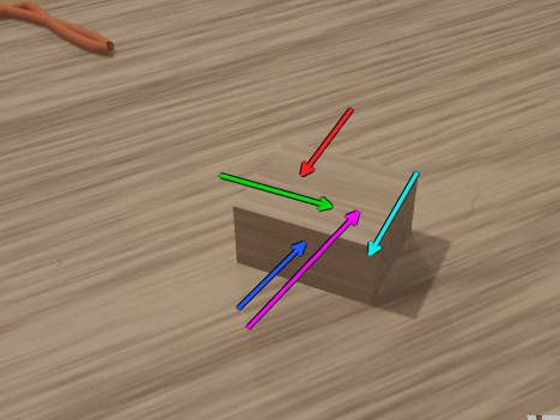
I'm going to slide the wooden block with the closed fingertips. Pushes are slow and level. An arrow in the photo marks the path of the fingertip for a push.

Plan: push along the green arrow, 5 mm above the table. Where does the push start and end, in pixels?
From (221, 175) to (330, 206)

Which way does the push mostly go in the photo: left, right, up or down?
right

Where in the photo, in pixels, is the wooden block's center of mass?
(326, 219)

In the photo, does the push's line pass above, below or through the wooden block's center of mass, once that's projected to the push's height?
Above it

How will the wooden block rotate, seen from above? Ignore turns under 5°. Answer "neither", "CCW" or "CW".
CW
